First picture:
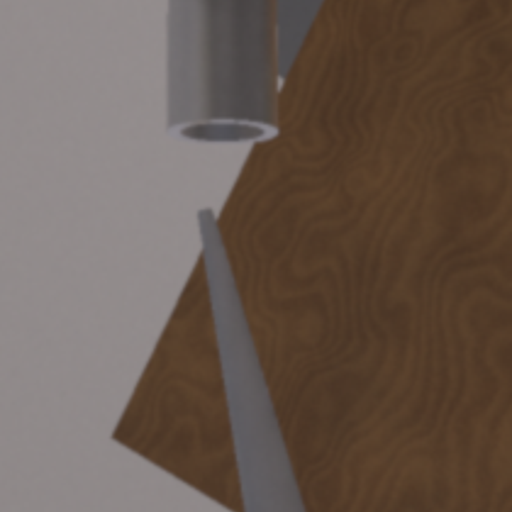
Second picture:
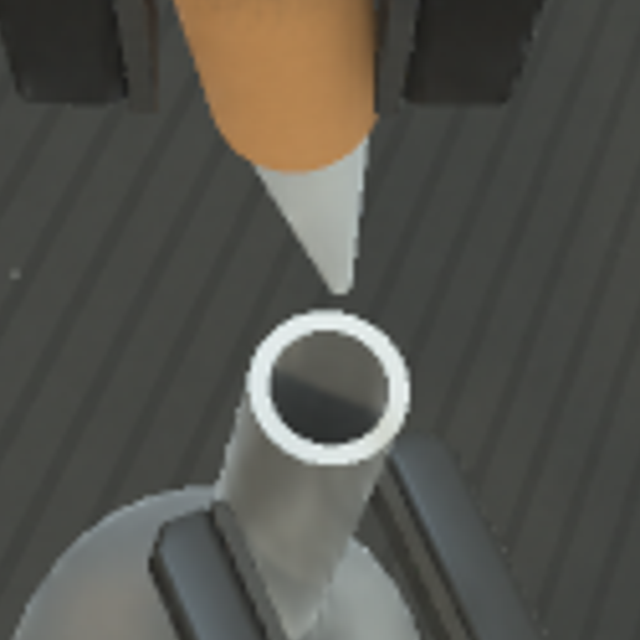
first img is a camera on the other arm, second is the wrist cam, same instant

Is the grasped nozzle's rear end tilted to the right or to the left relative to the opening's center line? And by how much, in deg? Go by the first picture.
right, 13°
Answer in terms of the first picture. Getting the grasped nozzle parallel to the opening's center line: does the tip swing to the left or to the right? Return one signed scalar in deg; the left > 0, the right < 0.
-13
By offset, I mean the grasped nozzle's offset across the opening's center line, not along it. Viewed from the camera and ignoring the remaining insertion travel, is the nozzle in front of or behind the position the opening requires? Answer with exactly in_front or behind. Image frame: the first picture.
behind
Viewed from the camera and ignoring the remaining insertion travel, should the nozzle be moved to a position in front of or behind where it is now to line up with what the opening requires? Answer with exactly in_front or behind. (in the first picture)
in_front
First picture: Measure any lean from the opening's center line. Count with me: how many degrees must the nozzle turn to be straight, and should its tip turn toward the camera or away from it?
6 degrees, toward the camera.
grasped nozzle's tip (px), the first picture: (204, 211)
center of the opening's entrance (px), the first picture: (222, 132)
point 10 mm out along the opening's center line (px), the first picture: (222, 238)
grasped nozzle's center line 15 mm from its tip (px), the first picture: (240, 365)
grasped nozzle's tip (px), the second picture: (340, 283)
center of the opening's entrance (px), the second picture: (329, 387)
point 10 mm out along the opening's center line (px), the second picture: (348, 333)
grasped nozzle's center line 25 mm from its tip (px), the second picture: (319, 191)
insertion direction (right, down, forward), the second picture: [-0.10, 0.34, 0.94]
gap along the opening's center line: 6.7 mm
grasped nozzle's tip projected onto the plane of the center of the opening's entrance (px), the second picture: (327, 320)
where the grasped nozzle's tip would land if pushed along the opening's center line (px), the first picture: (204, 142)
